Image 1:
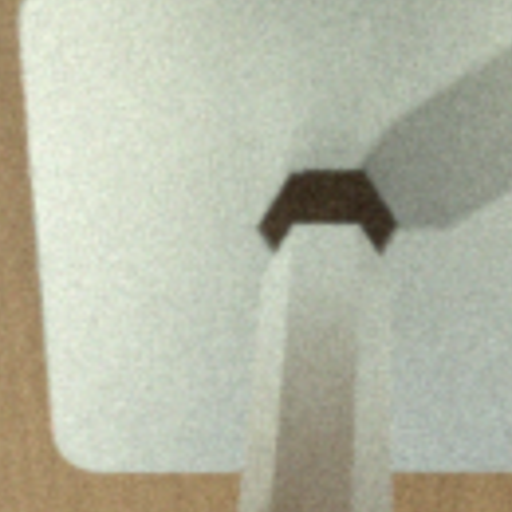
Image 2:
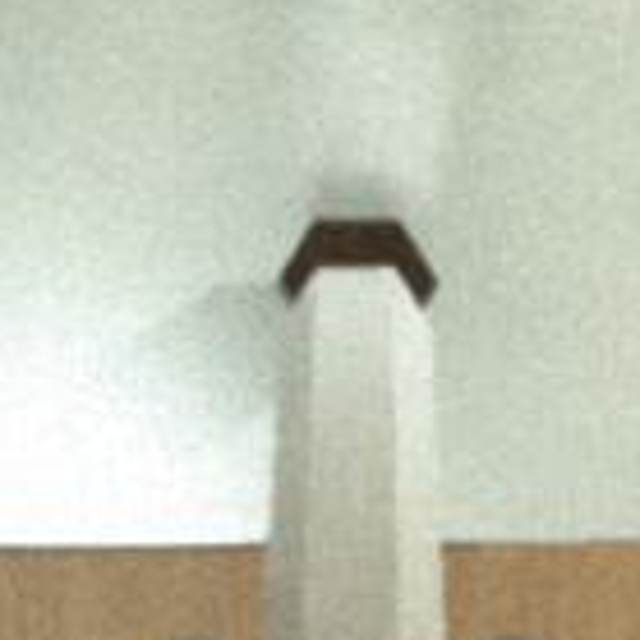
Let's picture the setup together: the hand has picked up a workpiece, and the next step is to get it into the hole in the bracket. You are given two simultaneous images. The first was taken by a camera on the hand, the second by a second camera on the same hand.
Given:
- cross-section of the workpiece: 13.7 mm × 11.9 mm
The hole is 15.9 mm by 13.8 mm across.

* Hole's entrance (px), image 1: (328, 228)
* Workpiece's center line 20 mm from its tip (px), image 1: (322, 366)
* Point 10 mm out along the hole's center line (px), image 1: (327, 268)
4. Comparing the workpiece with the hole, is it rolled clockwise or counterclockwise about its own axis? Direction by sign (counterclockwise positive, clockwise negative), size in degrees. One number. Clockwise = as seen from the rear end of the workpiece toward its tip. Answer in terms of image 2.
0
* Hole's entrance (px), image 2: (357, 284)
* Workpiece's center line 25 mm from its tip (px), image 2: (354, 465)
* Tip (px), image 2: (355, 327)
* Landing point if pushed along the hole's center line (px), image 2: (357, 277)
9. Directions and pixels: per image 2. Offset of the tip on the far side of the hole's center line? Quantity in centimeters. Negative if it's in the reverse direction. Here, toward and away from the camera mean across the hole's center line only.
-0.07
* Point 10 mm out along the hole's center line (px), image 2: (355, 332)
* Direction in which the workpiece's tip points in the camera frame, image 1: [0.03, -0.51, 0.86]
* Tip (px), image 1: (327, 275)
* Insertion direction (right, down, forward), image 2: [0.01, -0.51, 0.86]
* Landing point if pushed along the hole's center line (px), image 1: (328, 233)
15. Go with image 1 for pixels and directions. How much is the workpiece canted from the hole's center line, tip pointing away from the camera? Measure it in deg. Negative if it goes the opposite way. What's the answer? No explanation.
0
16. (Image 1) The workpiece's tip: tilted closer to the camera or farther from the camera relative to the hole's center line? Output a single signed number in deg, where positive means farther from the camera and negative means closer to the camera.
0
